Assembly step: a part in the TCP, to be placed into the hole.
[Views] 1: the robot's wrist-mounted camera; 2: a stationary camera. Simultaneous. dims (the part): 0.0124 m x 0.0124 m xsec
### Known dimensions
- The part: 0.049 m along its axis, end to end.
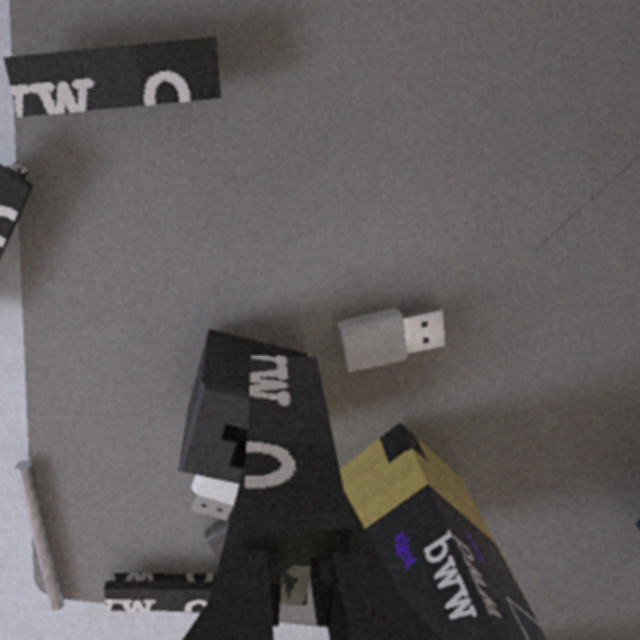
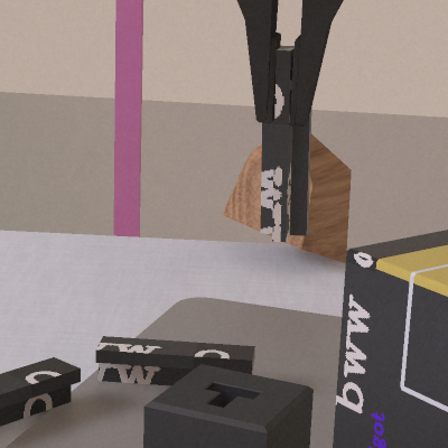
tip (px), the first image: (282, 385)
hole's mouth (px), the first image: (243, 449)
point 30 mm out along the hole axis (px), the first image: (243, 523)
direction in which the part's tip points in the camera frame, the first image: [0.05, -0.47, 0.88]
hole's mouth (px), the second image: (226, 395)
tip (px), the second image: (282, 236)
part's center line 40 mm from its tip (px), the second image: (285, 85)
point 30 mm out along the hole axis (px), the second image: (231, 281)
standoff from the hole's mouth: 31.4 mm
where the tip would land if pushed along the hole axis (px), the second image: (276, 346)
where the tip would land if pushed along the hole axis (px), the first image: (274, 323)

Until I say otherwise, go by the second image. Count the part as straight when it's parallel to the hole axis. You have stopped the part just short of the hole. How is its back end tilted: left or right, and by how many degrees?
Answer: Left, 2°

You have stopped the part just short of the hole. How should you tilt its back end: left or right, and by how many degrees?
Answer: Right, 2°

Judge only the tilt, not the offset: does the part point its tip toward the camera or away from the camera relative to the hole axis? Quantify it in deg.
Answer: toward, 3°

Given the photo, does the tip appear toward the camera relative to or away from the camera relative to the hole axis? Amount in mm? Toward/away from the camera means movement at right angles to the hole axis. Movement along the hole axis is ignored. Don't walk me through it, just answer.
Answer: away, 35.8 mm

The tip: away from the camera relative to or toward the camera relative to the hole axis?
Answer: away

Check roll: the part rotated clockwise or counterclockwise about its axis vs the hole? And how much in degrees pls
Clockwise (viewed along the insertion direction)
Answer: counterclockwise, 15°

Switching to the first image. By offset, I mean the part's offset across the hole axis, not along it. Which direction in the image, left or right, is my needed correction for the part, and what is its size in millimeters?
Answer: Left, 9.8 mm
